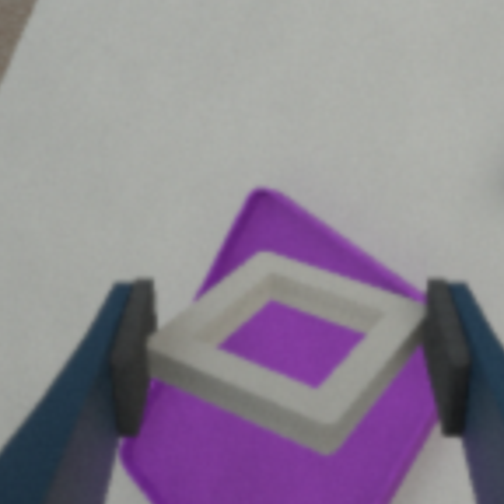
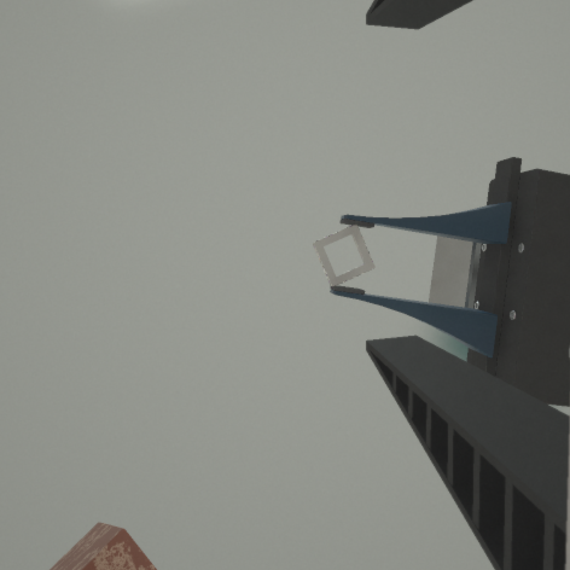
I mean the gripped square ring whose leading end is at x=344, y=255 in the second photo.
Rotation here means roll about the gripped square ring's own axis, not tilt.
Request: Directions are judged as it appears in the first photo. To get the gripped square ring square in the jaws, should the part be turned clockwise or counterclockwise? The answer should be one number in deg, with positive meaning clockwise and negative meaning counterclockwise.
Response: -32

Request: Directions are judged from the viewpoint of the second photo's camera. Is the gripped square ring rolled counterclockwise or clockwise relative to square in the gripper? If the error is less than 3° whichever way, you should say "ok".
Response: counterclockwise
